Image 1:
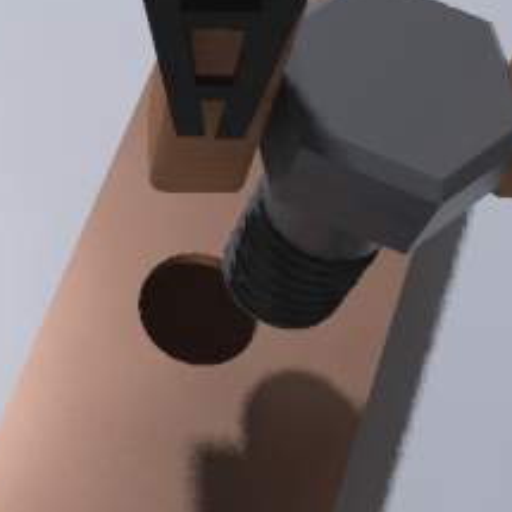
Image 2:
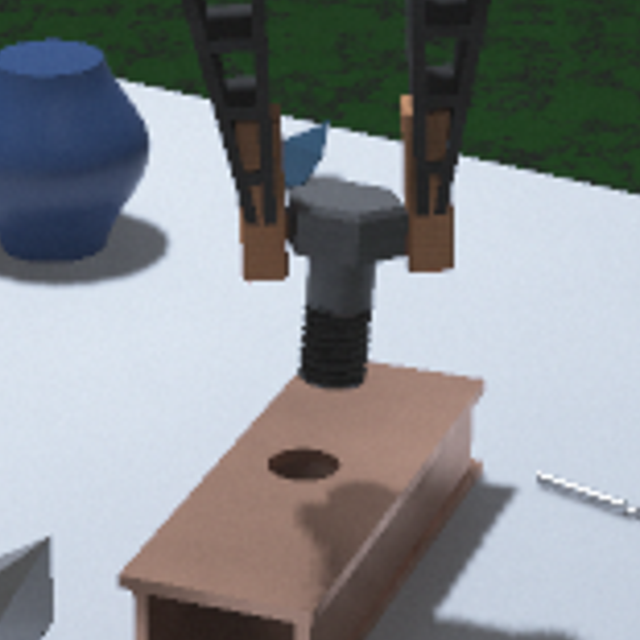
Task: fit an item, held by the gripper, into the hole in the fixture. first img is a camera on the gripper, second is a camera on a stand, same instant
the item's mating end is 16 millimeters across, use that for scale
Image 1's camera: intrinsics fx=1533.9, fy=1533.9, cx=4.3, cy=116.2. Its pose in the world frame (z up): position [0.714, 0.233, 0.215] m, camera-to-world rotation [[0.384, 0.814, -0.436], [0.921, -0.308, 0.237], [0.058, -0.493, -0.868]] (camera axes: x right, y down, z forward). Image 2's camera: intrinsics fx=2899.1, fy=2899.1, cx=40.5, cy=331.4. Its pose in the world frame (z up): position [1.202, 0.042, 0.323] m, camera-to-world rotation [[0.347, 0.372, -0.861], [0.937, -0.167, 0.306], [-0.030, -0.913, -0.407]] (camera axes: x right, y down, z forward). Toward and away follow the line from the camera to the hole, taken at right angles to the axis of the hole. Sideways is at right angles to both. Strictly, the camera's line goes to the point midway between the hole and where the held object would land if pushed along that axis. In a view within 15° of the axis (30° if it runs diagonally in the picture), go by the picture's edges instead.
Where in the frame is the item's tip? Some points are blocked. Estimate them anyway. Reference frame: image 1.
(282, 275)

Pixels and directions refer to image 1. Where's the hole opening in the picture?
(198, 308)

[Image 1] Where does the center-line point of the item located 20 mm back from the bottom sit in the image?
(332, 193)

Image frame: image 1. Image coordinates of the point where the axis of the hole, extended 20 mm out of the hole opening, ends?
(225, 248)

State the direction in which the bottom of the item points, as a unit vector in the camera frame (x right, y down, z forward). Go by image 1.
[-0.14, 0.55, 0.82]

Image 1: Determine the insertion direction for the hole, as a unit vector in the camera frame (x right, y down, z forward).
[-0.06, 0.49, 0.87]

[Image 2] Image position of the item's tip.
(331, 378)

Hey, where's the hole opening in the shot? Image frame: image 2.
(303, 464)

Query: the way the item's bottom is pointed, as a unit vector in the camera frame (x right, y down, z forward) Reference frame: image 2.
[-0.05, 0.94, 0.34]

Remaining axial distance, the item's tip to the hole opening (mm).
24.7 mm

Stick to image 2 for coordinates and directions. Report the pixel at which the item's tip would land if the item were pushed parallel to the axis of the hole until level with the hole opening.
(330, 475)

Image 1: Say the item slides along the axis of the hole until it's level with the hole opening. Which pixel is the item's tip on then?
(243, 347)

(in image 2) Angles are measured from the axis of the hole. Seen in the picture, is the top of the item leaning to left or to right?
right

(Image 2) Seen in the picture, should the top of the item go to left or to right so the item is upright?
left

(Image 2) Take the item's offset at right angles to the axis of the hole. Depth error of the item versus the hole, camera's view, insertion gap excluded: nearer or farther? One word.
nearer

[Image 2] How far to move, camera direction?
5.3 mm away from the camera.

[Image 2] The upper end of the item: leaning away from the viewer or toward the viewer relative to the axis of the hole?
away

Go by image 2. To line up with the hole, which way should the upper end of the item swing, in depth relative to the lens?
Toward the lens

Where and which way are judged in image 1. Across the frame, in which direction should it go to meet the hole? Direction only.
left

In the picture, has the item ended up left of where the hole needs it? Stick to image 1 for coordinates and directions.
No
